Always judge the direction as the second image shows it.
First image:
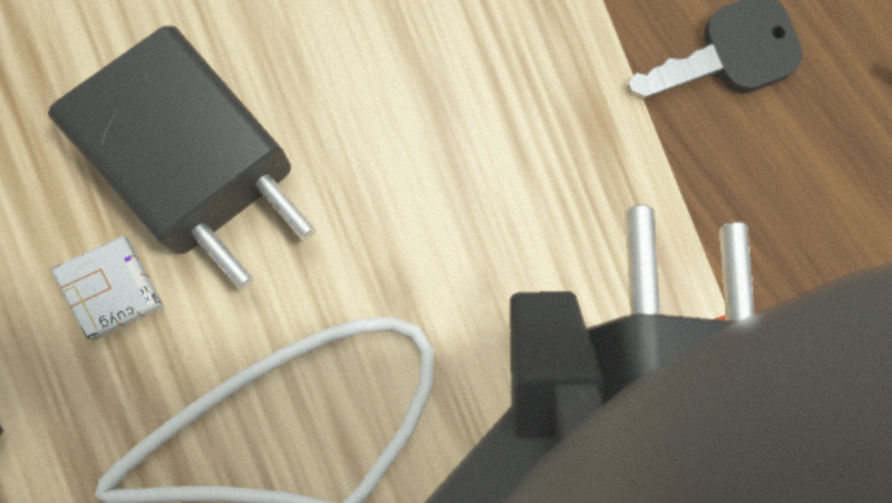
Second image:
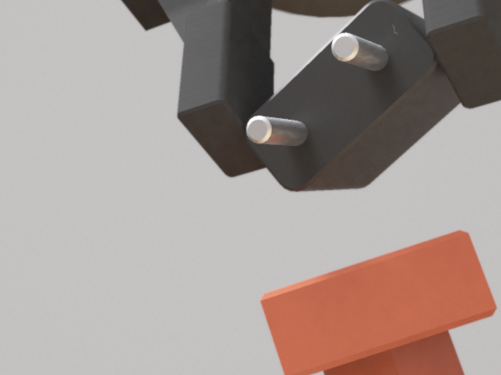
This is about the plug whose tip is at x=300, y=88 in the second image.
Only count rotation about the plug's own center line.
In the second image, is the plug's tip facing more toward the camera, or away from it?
Toward

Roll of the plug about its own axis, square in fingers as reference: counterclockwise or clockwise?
Counterclockwise

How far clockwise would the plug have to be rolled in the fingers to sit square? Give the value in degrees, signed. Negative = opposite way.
26
